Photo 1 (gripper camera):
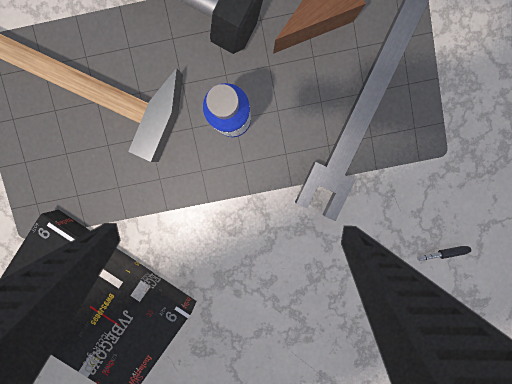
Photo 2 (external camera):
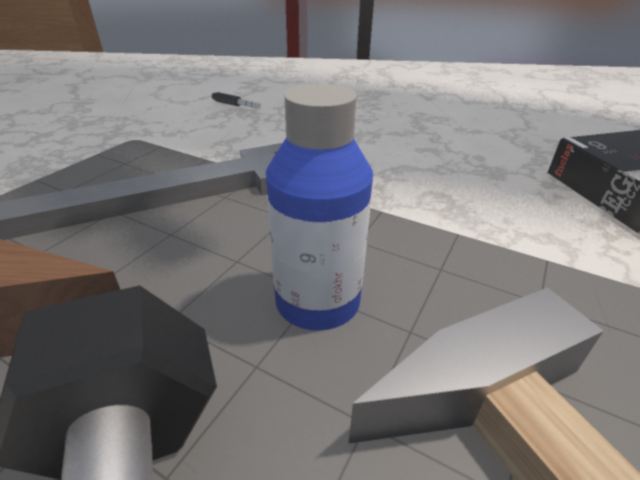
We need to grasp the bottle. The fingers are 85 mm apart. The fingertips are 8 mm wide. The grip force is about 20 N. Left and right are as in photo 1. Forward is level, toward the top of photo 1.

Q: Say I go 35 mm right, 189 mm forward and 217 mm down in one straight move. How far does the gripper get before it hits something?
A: About 274 mm
